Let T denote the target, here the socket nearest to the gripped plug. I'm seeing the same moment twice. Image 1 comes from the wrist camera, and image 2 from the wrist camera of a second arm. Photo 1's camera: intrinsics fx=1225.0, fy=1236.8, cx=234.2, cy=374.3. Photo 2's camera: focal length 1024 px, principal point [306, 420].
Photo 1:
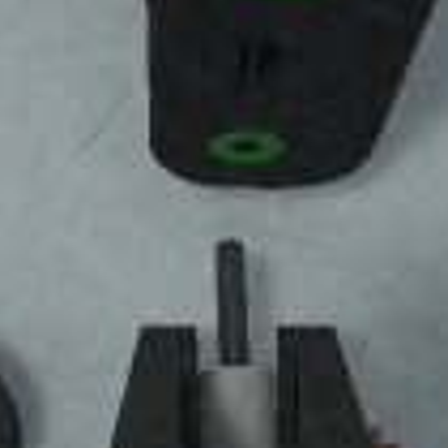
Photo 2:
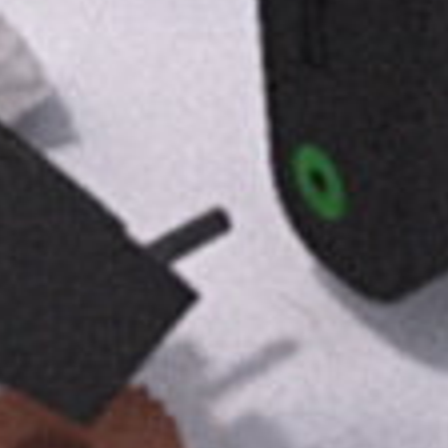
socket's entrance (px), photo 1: [247, 146]
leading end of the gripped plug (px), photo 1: [229, 242]
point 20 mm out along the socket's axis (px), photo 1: [248, 288]
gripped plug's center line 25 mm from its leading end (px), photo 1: [237, 427]
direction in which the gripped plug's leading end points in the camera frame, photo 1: [-0.04, -0.98, 0.22]
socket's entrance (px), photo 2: [319, 182]
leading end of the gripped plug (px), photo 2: [226, 217]
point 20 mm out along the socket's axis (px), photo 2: [197, 246]
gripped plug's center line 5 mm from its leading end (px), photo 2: [195, 234]
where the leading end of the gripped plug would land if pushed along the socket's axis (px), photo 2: [308, 175]
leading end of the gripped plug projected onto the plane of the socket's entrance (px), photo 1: [228, 146]
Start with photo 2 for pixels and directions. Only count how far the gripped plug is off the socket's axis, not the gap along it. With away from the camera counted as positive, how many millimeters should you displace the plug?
-2 mm
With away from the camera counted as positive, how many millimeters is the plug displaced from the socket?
2 mm
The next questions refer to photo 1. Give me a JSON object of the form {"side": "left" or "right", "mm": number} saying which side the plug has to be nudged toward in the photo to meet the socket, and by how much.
{"side": "right", "mm": 3}
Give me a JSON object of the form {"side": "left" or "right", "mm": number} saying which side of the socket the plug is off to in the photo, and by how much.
{"side": "left", "mm": 3}
